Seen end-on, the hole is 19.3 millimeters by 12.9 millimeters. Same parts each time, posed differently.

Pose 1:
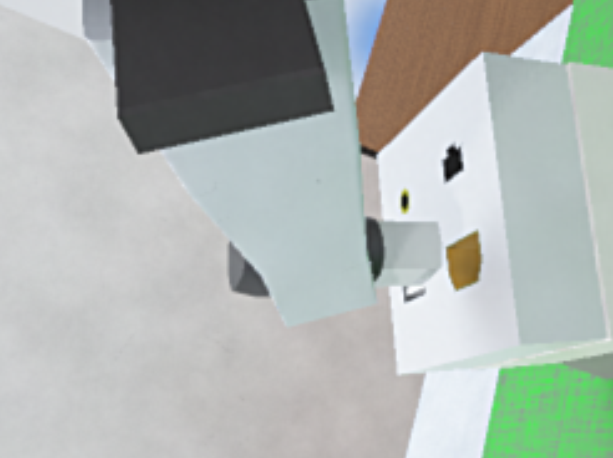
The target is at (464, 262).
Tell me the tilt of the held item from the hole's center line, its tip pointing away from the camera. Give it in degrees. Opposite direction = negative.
0
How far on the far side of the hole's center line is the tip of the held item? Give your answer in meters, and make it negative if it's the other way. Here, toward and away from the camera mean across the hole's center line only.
-0.0012
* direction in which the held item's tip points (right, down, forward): [0.88, -0.01, 0.47]

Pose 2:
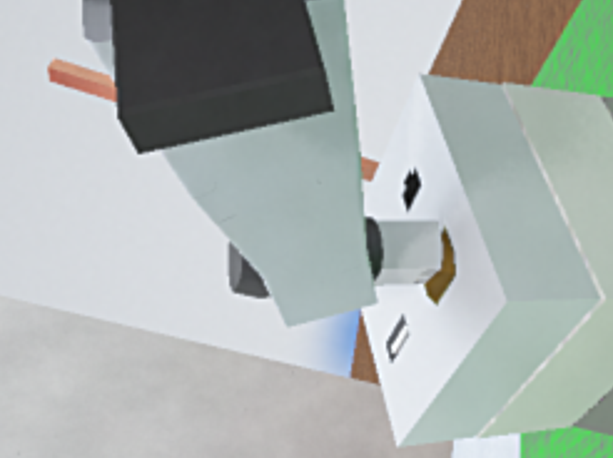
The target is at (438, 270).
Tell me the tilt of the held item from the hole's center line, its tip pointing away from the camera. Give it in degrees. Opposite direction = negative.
-2
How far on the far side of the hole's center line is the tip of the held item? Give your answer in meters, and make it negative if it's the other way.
0.0019
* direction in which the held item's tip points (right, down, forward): [0.90, -0.03, 0.44]

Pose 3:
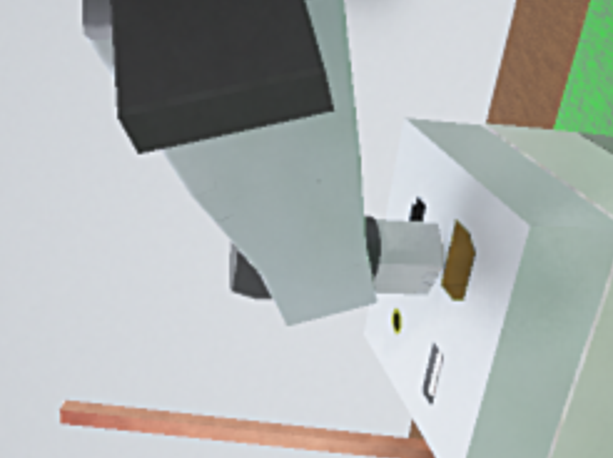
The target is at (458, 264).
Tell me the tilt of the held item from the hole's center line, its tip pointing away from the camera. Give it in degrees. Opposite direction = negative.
-6
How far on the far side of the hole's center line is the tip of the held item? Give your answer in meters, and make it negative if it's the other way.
0.0056
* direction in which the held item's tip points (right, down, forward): [0.92, 0.04, 0.38]

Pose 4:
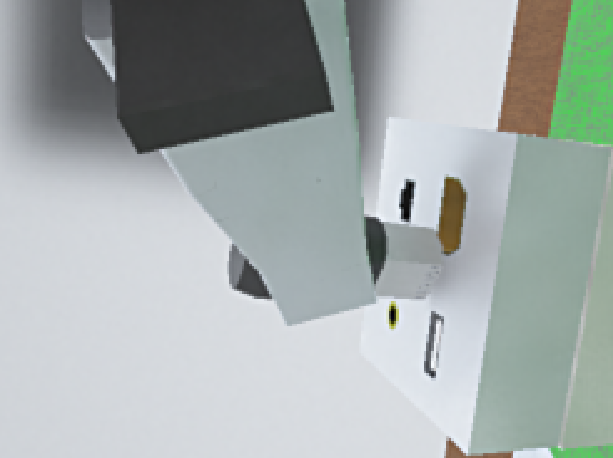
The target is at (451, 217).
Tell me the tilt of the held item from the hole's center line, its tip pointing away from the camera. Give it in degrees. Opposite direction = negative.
2
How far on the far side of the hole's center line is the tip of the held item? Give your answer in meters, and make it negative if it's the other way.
0.0087
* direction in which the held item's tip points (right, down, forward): [0.86, 0.09, 0.50]

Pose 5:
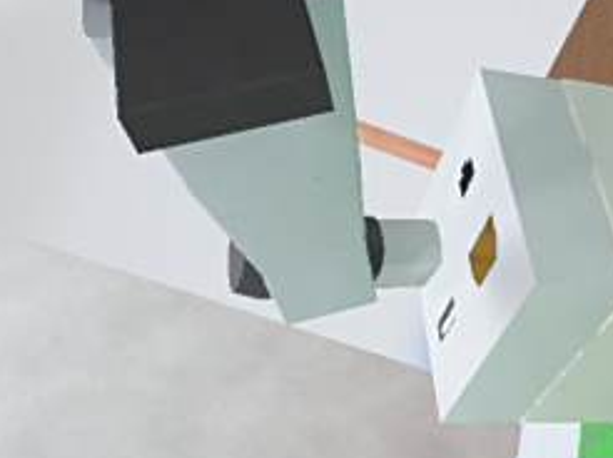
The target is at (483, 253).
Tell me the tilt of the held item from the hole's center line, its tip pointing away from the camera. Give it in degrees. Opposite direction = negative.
8
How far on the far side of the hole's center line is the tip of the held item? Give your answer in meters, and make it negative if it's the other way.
-0.0023
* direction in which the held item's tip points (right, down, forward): [0.88, -0.01, 0.47]

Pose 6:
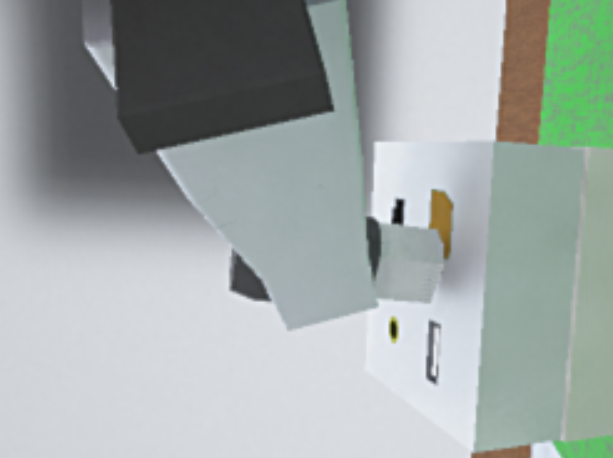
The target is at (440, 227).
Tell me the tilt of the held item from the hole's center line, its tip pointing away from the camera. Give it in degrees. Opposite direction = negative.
-7
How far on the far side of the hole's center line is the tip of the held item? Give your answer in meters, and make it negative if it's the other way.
-0.0055
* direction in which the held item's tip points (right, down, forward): [0.93, 0.10, 0.36]

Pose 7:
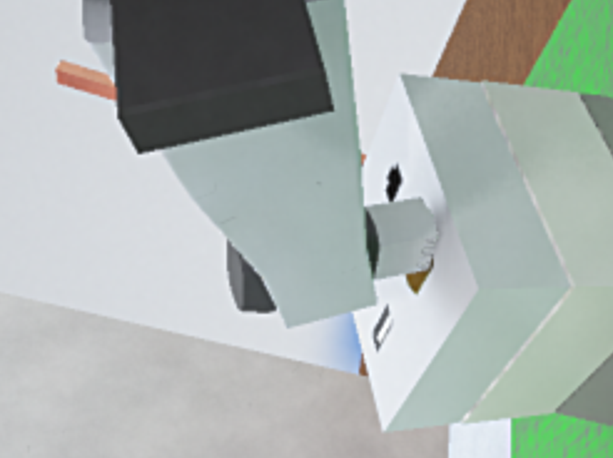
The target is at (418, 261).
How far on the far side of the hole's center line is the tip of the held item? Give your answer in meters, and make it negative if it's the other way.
-0.0078
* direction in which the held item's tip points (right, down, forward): [0.87, -0.19, 0.45]

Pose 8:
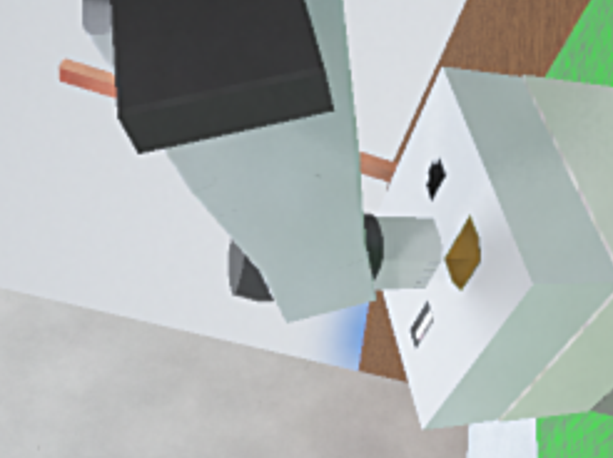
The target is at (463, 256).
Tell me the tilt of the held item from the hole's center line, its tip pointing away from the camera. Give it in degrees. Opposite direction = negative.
0
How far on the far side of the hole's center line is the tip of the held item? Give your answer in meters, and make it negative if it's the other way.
0.0000
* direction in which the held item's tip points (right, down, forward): [0.88, -0.01, 0.47]
